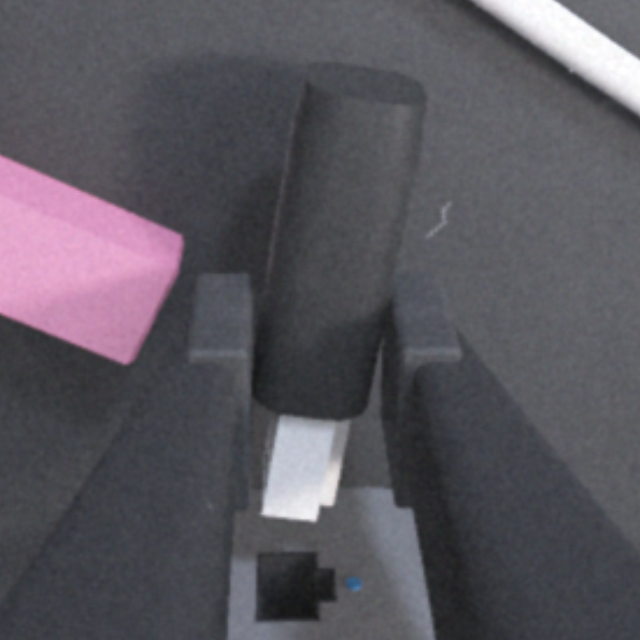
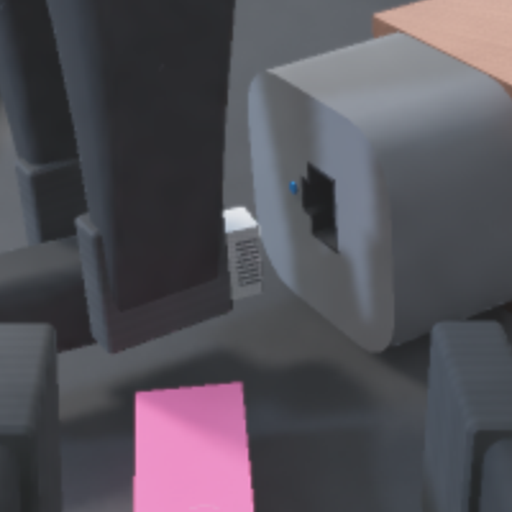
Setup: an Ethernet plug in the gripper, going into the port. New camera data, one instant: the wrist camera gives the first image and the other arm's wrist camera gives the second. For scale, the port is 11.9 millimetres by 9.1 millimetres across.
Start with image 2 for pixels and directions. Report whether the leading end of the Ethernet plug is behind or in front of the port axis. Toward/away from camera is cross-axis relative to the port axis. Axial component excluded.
behind
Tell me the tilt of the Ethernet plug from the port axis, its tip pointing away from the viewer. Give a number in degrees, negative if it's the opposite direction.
-7
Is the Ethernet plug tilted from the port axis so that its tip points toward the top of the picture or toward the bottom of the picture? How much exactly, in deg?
down, 5°
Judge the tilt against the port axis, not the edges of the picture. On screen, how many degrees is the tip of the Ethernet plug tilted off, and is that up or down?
5°, down
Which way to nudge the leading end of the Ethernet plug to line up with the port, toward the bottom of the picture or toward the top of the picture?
up
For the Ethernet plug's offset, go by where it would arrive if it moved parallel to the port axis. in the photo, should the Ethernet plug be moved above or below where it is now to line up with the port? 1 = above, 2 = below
1
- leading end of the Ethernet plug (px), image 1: [288, 489]
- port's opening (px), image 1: [287, 585]
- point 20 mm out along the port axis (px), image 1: [287, 452]
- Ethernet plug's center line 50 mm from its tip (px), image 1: [359, 118]
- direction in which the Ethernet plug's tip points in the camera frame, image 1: [-0.17, 0.92, 0.36]
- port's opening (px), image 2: [322, 207]
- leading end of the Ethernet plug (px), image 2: [254, 249]
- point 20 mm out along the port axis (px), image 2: [208, 246]
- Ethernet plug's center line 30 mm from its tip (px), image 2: [61, 295]
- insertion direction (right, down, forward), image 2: [0.86, -0.29, 0.42]
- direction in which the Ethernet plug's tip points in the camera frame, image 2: [0.93, -0.21, 0.30]
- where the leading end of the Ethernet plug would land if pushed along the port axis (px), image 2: [323, 225]
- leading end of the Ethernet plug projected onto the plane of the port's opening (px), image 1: [288, 569]
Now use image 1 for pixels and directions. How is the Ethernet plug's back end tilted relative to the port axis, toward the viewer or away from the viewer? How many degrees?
toward, 1°
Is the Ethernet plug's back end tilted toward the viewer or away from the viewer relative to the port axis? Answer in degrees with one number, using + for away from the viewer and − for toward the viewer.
-1
